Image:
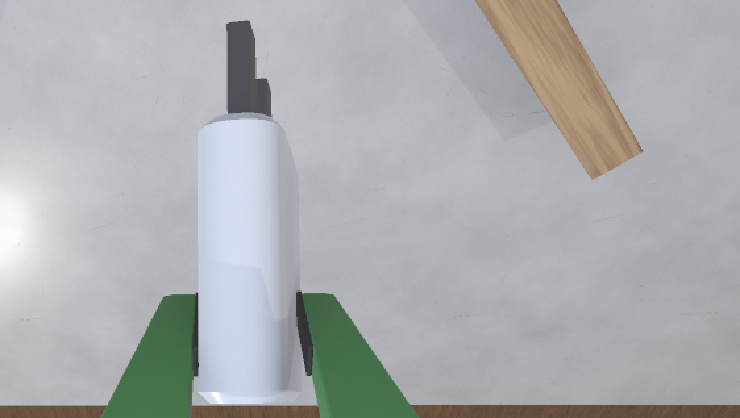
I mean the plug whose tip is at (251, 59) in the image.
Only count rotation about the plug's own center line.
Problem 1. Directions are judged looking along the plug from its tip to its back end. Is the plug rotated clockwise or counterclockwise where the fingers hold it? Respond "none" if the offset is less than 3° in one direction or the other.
Clockwise
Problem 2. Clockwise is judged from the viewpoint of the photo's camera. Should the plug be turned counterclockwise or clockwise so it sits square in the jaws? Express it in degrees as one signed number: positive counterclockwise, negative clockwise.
-11
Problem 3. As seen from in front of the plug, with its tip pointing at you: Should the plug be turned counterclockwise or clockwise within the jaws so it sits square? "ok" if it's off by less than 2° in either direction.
Counterclockwise
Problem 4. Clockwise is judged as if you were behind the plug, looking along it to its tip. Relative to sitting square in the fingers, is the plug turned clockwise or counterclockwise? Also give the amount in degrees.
11° counterclockwise
